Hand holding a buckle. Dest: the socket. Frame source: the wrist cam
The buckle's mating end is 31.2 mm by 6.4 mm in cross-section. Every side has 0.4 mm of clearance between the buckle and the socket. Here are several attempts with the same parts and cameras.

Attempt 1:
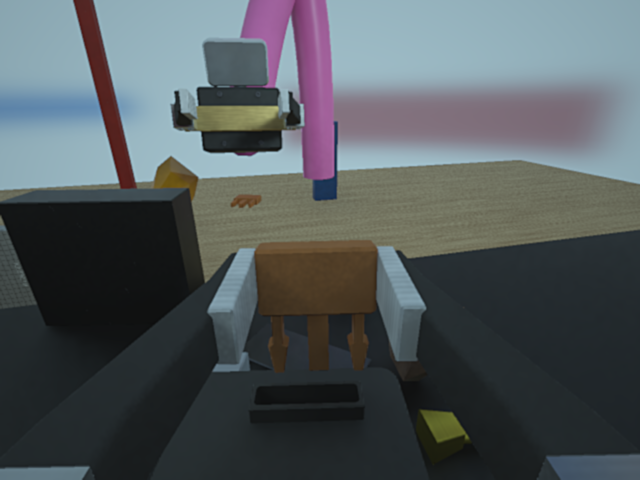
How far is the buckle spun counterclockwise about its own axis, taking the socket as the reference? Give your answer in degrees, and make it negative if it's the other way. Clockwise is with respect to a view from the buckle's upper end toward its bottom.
-0.6
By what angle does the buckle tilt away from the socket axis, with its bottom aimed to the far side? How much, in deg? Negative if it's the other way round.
-7.5
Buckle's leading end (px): x=319, y=365
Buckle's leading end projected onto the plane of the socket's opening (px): x=319, y=376

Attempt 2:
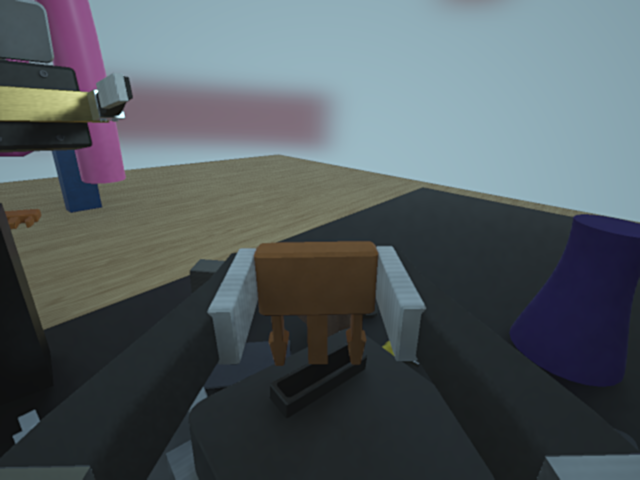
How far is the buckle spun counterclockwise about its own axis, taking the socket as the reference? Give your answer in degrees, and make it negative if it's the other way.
-38.4
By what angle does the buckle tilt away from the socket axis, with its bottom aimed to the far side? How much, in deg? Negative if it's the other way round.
0.3
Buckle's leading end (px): x=317, y=358
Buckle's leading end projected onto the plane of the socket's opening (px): x=317, y=364

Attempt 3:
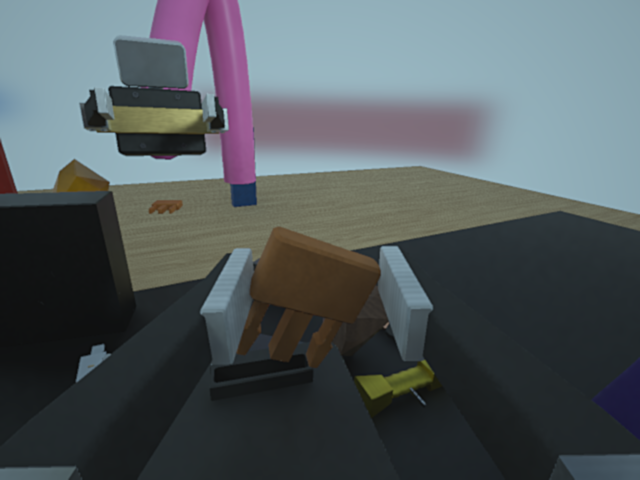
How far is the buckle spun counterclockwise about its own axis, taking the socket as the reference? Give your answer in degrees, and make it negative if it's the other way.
-1.2
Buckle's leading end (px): x=277, y=354
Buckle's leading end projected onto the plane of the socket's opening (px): x=278, y=375
